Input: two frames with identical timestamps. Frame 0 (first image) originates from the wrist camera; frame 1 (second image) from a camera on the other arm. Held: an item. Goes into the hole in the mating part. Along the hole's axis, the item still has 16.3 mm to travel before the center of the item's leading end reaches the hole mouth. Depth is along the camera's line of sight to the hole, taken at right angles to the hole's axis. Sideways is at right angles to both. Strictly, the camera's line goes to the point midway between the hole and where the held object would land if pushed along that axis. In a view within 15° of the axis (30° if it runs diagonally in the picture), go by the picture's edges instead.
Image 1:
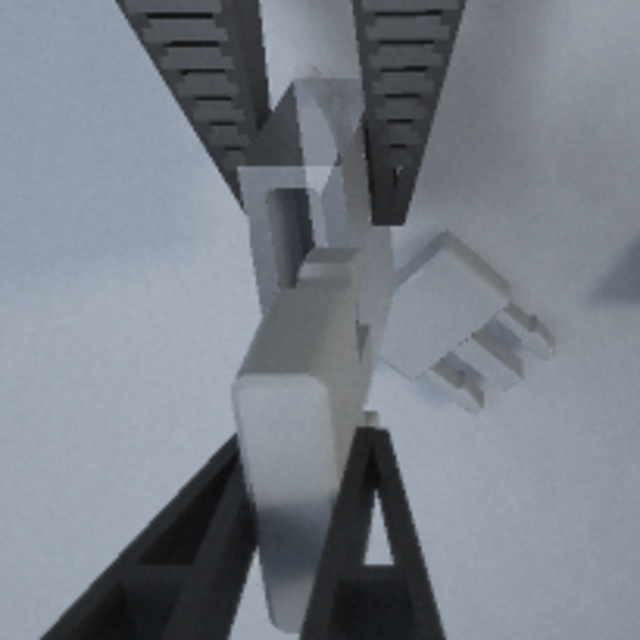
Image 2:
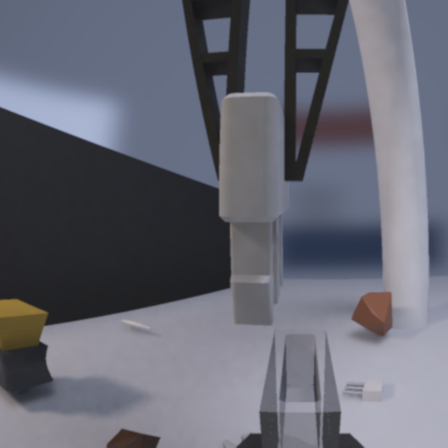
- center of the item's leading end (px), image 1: (347, 342)
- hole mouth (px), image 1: (306, 292)
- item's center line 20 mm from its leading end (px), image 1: (325, 415)
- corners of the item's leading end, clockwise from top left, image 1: (310, 246), (364, 247), (379, 428), (331, 428)
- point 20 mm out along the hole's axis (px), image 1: (282, 354)
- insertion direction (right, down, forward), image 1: [0.00, -0.56, 0.83]
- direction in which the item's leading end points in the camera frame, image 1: [0.00, -0.56, 0.83]
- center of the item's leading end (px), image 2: (262, 300)
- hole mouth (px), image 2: (300, 361)
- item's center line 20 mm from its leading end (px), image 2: (261, 214)
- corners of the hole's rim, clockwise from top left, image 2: (285, 333), (314, 333), (321, 401), (278, 401)
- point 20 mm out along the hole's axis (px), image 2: (300, 285)
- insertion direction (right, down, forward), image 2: [0.00, 1.00, 0.01]
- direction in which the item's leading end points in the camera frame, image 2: [0.00, 1.00, 0.01]
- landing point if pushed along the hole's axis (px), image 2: (264, 360)
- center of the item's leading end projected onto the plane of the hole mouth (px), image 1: (361, 293)

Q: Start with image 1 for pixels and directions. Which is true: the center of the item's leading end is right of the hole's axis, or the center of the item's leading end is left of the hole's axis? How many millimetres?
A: 8.1 mm right

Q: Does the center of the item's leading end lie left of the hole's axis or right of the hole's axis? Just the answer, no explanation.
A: right

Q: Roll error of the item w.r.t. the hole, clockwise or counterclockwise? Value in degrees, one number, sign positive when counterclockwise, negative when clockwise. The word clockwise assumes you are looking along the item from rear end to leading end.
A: -1

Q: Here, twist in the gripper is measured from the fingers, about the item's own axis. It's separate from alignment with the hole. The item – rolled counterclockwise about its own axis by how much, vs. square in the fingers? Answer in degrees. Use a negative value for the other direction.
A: 0
